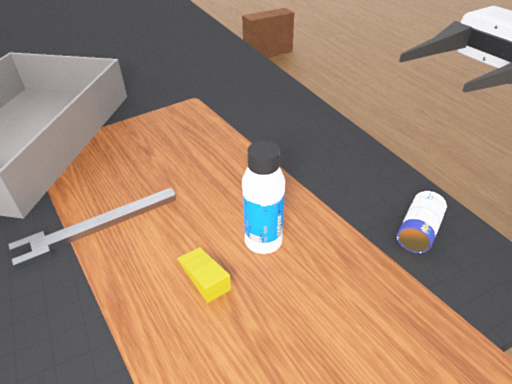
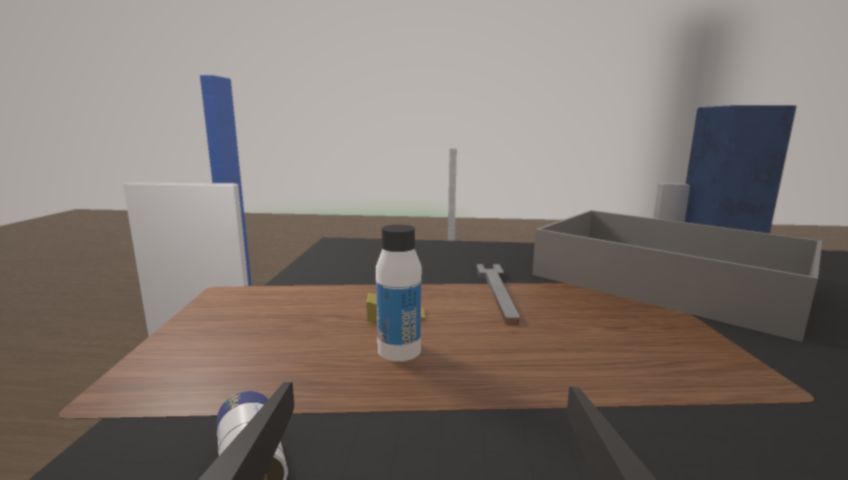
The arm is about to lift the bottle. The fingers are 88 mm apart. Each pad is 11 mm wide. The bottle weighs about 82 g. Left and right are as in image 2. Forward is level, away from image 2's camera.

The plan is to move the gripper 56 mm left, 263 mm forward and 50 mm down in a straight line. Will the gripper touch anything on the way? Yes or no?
Yes
